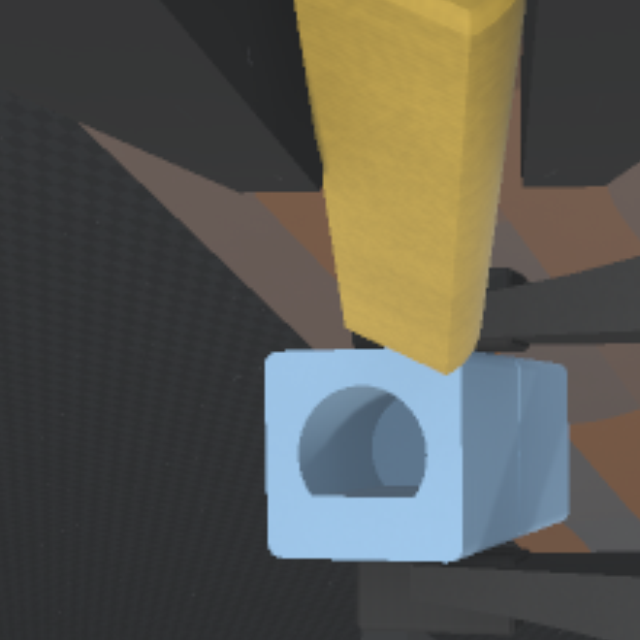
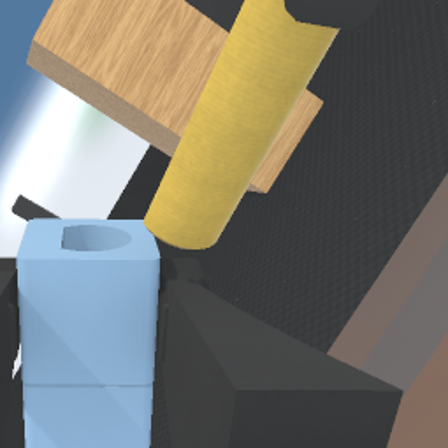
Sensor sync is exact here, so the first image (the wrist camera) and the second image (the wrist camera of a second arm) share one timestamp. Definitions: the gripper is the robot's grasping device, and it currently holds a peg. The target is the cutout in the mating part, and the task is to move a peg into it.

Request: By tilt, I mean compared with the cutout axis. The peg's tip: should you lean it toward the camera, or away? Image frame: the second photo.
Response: toward
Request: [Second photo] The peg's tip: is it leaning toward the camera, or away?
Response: away
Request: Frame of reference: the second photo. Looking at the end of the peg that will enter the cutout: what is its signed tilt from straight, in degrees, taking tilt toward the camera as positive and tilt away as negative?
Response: -19°
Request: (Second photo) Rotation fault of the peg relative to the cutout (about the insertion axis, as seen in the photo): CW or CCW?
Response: CW
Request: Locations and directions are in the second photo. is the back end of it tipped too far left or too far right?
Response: right
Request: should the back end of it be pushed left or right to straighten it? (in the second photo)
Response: left
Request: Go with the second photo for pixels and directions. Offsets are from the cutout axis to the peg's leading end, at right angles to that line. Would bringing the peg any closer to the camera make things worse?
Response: Yes
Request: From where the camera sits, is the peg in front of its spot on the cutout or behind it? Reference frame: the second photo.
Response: in front
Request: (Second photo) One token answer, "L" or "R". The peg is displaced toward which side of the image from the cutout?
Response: R
